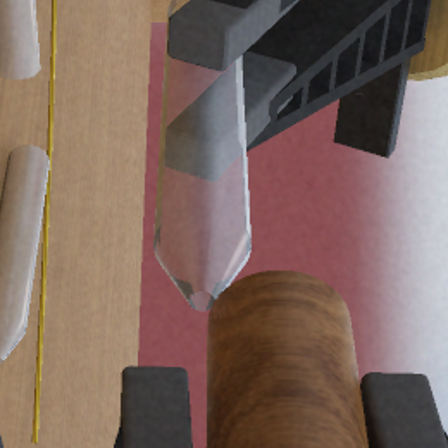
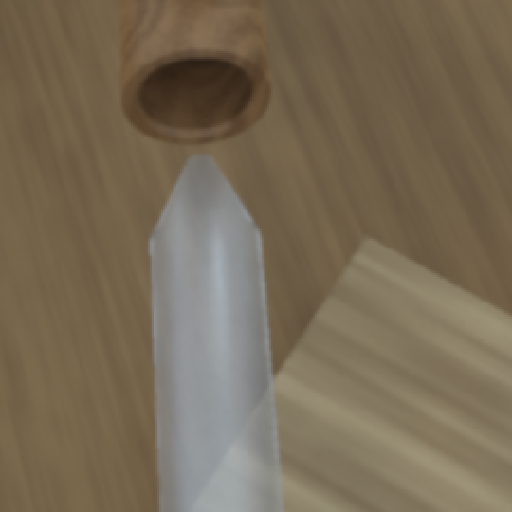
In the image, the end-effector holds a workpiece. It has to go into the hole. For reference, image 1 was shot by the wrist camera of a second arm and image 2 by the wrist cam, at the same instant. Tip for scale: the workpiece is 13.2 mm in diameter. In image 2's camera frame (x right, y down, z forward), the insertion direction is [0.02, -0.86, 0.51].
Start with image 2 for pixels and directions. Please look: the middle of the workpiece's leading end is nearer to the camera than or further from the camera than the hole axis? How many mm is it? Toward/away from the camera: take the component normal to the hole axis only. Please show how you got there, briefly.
Image 2: tip at (200, 162), hole at (195, 99)
Image 1: tip at (201, 301), hole at (278, 326)
Let g be the gap along the axis, d the offset away from image 2's camera, and s the offset to the right in image 2
s ≈ 0.1 mm
In image 2 it looks 7.8 mm out along the axis: 0.77 g + 0.63 d = 7.8
In image 1 it looks -9.4 mm across the axis (right is positive): -0.96 d + 0.29 s = -9.4
Solving: g = 2.1 mm, d = 9.8 mm
Final answer: 9.8 mm further
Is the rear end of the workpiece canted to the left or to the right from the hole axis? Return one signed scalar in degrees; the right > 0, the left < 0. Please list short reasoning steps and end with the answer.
Tip at (200, 162)
30 mm back along its center line: (213, 374)
If it were straight, that would be at (213, 373)
The difference has a component of 0.6 px to the left
At about 8.84 px/mm, that's 0.6 / 8.84 = 0.1 mm
Its rear end leans asin(0.1 / 30) = 0° that way
Final answer: 0
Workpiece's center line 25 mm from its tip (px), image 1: (202, 191)
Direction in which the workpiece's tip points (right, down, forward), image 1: [-0.09, 0.55, -0.83]
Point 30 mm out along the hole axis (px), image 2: (208, 314)
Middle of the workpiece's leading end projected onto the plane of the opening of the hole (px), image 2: (199, 149)
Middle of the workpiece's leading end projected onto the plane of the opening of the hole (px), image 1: (201, 311)
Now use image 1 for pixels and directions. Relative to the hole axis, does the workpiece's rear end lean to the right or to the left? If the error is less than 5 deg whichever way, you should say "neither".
neither
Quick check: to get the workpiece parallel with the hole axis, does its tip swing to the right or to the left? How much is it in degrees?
0 deg
